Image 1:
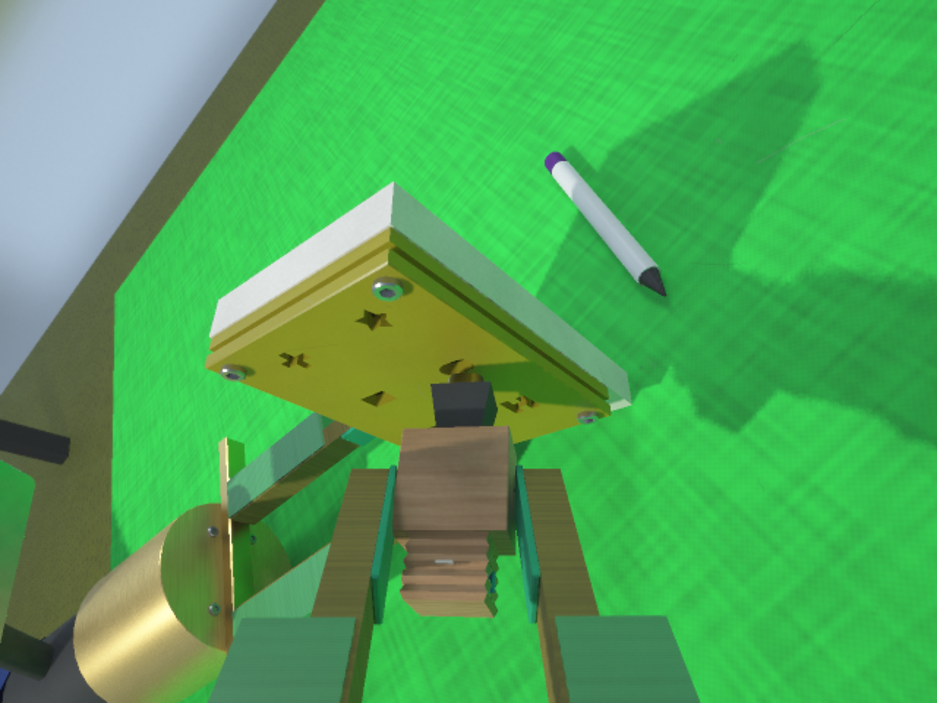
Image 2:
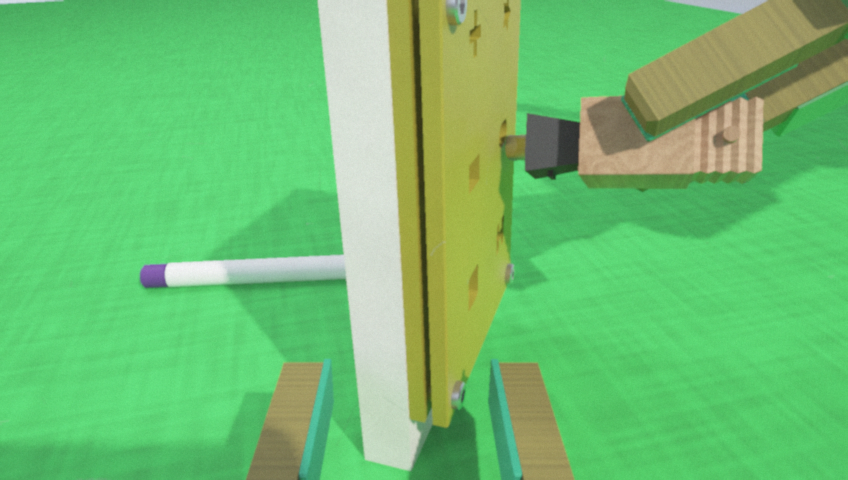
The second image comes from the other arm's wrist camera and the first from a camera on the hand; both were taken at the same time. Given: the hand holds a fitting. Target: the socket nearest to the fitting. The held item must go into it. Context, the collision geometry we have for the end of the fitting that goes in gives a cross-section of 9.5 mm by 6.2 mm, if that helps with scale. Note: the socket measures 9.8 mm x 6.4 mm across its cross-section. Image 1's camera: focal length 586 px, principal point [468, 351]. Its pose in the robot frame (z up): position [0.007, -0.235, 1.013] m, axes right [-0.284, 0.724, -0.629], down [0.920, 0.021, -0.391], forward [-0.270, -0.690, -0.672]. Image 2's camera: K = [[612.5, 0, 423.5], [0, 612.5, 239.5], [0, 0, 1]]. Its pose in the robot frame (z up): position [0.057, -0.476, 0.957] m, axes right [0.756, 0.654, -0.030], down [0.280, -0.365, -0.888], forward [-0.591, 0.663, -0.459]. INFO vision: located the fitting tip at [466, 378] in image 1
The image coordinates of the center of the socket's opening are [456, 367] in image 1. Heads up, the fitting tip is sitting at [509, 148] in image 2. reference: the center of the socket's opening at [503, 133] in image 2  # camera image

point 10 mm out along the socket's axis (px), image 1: [456, 401]
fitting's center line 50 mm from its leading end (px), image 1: [452, 569]
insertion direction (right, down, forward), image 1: [-0.01, -0.86, 0.51]
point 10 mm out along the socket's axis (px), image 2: [541, 136]
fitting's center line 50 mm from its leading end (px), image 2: [717, 143]
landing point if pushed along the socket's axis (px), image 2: [502, 147]
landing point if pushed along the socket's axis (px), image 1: [466, 373]

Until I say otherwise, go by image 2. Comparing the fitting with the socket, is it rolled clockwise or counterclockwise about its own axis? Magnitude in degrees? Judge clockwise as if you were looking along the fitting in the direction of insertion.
clockwise, 29°

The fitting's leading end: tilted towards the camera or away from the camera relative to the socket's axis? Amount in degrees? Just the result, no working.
away, 2°

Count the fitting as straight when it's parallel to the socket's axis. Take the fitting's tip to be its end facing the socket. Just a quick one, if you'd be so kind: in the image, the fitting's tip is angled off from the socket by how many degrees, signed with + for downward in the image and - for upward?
+6°

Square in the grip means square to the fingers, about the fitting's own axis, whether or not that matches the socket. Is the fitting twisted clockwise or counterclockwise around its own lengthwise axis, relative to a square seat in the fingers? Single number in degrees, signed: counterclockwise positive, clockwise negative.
11

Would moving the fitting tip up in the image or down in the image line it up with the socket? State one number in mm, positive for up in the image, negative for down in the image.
4

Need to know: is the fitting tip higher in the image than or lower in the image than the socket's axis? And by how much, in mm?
lower, 4 mm

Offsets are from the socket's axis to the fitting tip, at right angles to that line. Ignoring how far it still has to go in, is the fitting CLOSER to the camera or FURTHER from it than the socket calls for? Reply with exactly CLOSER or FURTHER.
FURTHER

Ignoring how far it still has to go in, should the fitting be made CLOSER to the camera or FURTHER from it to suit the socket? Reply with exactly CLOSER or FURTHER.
CLOSER

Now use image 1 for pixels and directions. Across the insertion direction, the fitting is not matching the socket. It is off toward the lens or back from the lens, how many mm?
Back from the lens, 3 mm.

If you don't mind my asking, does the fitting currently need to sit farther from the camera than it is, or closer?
closer

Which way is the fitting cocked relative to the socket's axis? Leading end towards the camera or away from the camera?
away

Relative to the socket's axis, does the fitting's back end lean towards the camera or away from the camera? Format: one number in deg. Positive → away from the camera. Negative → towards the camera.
-5

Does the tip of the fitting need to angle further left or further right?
Further left
